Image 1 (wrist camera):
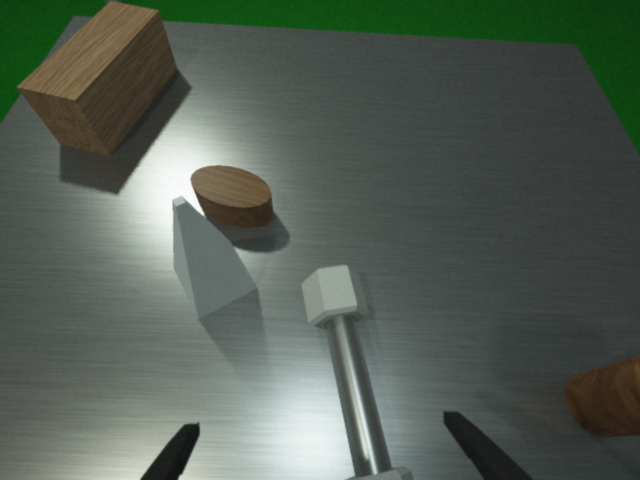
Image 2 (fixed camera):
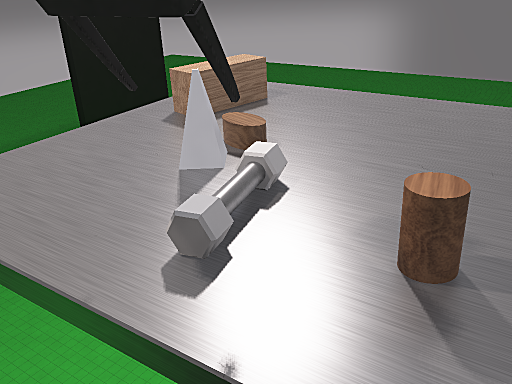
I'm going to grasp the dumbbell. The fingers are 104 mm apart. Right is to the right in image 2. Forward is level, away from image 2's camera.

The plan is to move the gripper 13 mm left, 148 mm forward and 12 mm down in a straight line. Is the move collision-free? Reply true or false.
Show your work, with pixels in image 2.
Path of the gripper's tip: (181, 94) to (189, 73)
Height above the table: 119 mm to 106 mm
Nothing is in the way.
Answer: true
